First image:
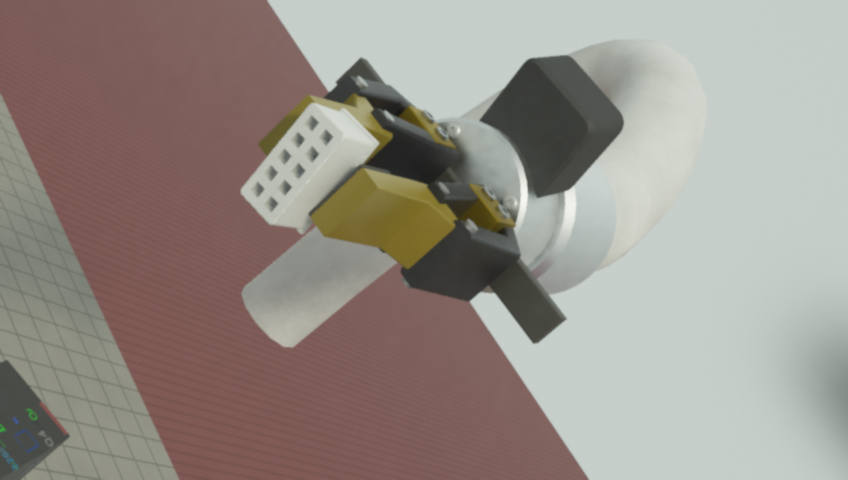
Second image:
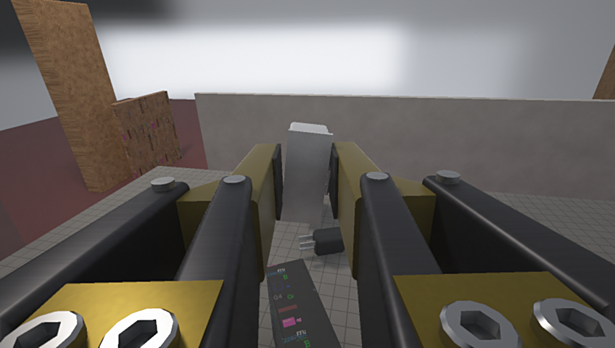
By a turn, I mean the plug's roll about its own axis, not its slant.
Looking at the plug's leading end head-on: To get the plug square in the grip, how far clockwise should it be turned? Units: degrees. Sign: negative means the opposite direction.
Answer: 7.5

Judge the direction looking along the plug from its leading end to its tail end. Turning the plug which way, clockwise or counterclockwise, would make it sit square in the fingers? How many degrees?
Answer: 7.5° clockwise

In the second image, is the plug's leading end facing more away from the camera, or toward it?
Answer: away

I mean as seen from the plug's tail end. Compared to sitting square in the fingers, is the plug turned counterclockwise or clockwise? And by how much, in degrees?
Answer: 7.5° clockwise

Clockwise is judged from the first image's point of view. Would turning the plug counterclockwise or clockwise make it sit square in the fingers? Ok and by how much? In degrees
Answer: 7.5° clockwise
